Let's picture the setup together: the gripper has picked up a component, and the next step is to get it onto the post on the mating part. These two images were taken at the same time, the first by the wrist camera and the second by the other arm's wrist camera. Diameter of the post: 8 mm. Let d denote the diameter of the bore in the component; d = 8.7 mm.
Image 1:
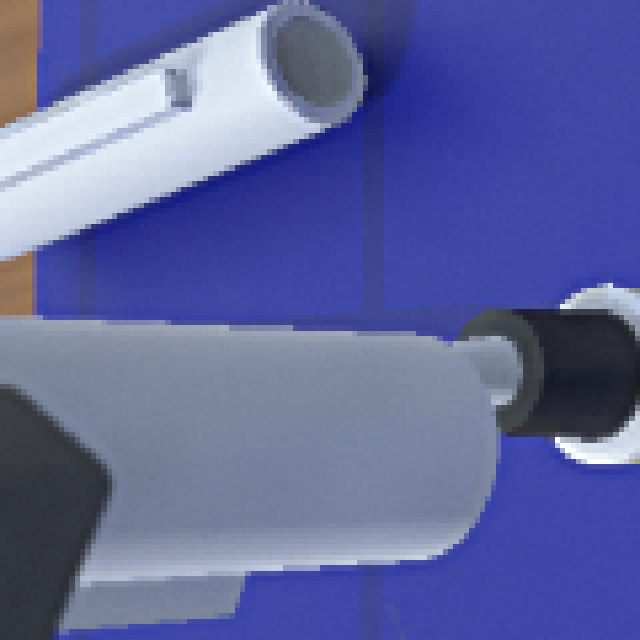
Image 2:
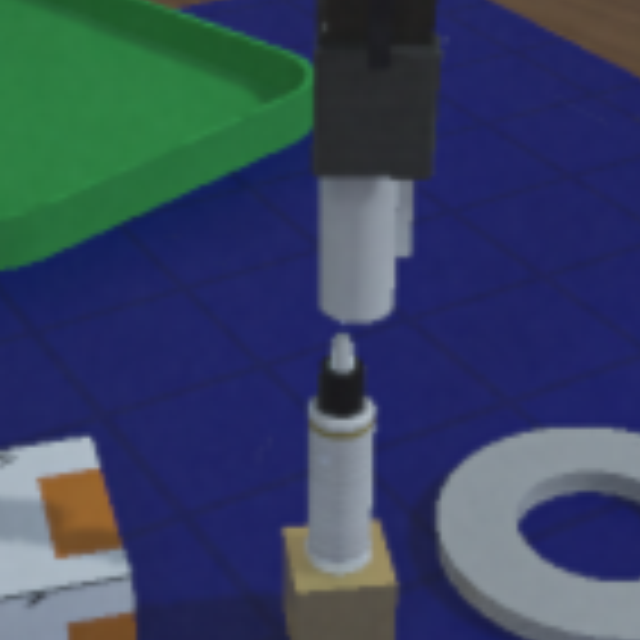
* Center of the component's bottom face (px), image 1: x=416, y=447
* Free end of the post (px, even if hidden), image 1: x=422, y=368
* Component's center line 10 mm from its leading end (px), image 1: x=259, y=449
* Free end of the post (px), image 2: x=342, y=337
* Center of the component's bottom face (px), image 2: x=356, y=304
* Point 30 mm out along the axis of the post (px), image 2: x=345, y=168
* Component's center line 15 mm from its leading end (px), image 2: x=357, y=222
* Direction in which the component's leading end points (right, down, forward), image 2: [0.02, 0.85, 0.52]
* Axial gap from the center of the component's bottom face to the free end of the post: 3.2 mm
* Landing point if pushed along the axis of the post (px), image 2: x=355, y=321
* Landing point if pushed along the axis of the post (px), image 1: x=462, y=447

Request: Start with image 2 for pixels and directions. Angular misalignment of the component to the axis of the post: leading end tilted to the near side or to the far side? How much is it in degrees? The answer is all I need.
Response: Near side, 1°

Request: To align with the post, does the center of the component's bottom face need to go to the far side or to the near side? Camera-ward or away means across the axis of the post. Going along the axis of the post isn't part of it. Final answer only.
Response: Near side

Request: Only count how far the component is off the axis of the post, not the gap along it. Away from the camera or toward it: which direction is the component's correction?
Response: Toward the camera.
